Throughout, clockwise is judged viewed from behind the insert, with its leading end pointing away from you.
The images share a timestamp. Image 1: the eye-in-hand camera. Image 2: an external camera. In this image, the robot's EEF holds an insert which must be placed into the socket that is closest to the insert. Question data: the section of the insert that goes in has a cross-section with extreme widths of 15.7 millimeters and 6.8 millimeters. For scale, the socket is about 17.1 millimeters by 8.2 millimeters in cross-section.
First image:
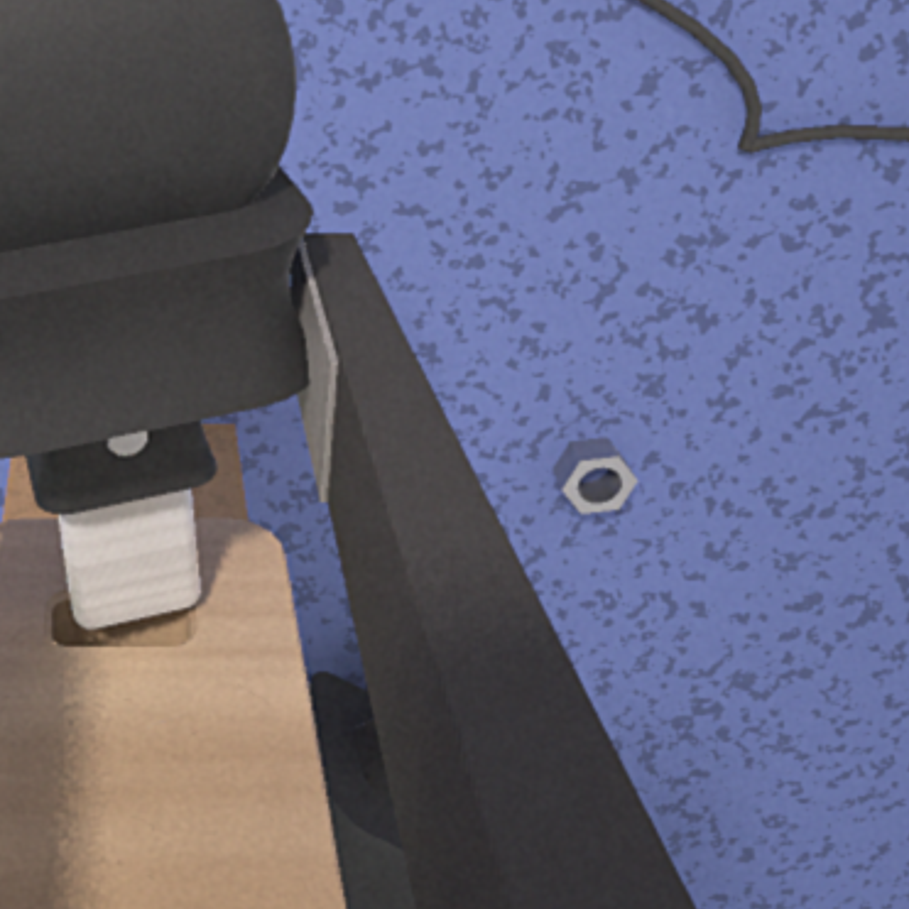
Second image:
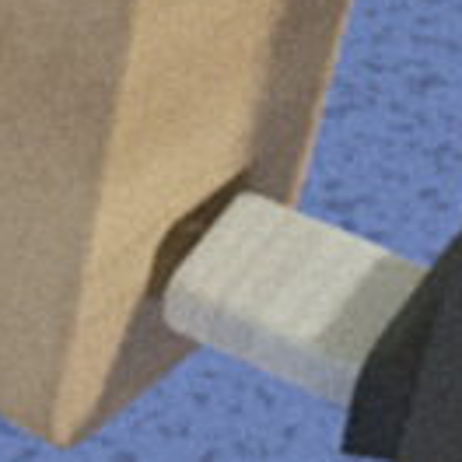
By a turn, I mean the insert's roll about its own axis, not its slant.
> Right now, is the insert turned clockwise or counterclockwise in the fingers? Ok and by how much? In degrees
Counterclockwise, 12°
